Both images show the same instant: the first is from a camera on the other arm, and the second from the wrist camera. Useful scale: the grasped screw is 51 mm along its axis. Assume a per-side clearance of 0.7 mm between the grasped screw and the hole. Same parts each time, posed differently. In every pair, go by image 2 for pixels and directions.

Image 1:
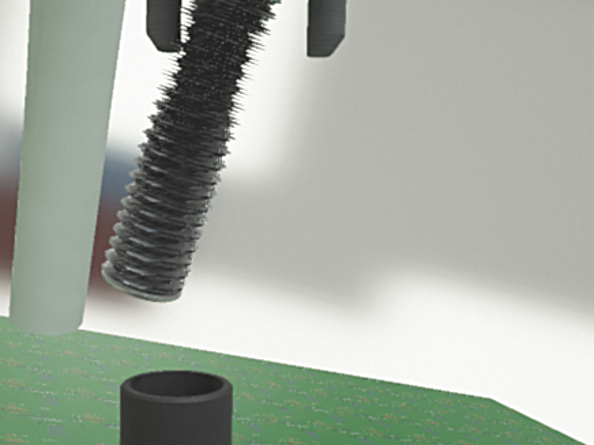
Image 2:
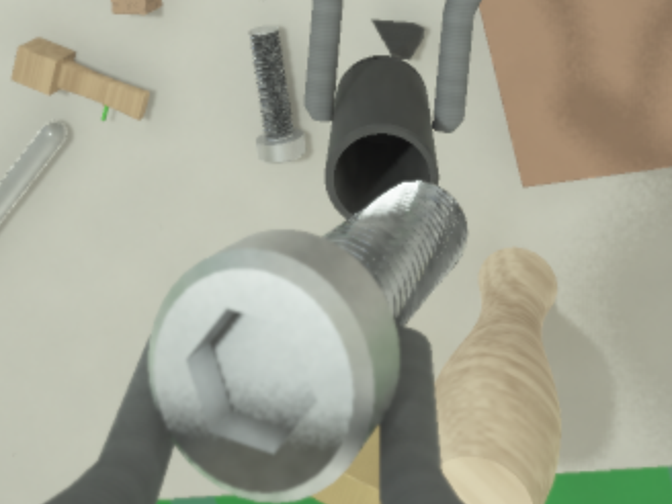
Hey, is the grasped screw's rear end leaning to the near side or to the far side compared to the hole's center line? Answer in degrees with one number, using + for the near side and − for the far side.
14

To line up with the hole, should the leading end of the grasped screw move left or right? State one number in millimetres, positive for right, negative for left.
-5

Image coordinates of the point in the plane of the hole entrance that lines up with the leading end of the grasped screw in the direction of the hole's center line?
(418, 181)

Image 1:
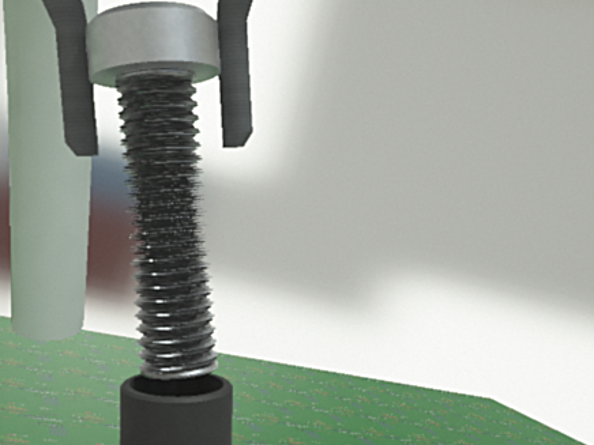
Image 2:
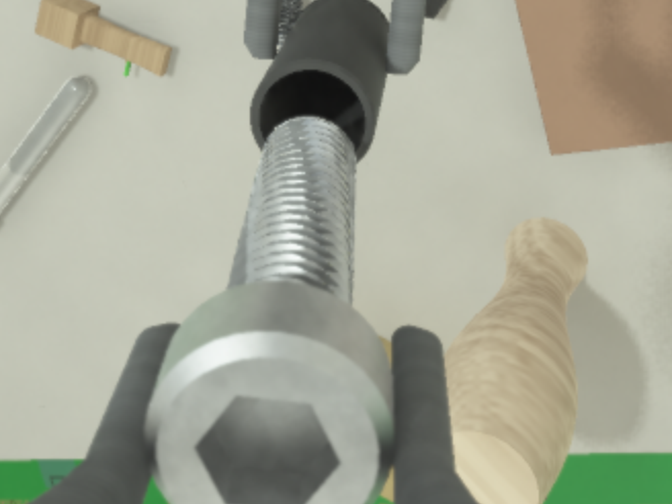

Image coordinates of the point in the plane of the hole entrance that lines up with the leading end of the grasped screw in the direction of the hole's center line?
(309, 156)

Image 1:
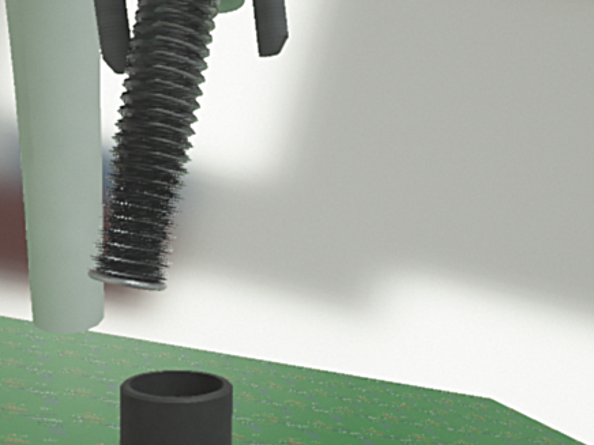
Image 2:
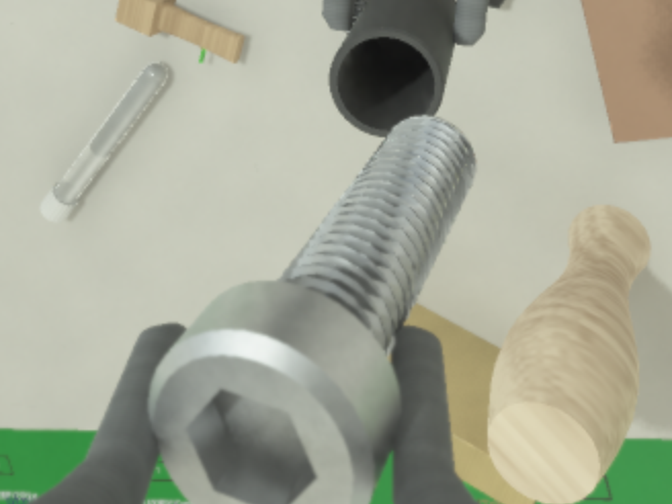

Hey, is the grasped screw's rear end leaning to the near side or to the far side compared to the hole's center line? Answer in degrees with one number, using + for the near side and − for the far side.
-5

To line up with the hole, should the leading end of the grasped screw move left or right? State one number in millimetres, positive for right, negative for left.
-8

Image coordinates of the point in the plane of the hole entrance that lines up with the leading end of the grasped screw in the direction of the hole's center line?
(439, 116)

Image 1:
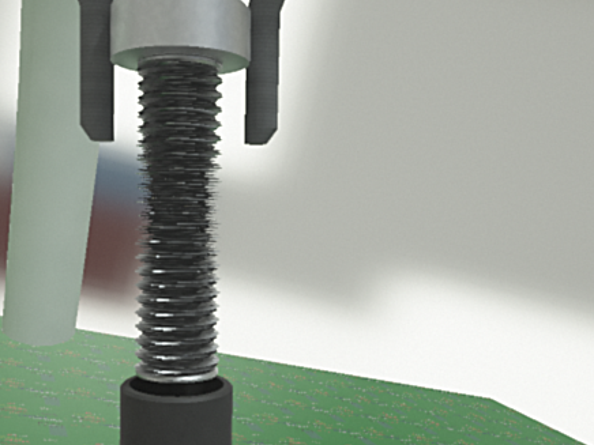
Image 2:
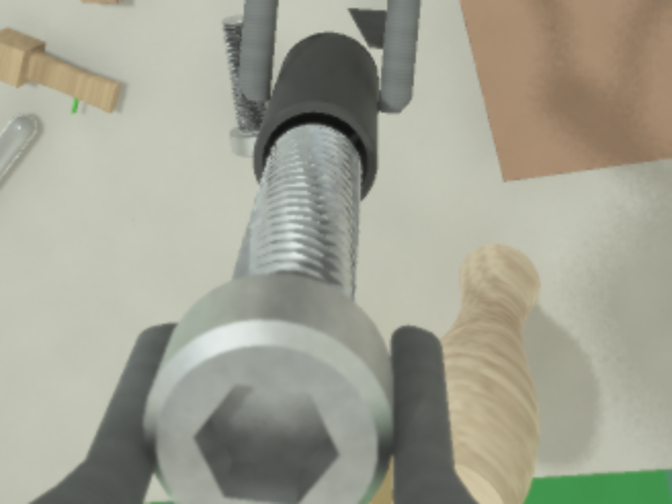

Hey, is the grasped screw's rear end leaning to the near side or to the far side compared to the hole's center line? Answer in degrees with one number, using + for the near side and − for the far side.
0

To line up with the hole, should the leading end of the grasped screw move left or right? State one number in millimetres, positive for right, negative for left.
0

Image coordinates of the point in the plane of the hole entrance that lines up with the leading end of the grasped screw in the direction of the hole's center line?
(314, 162)
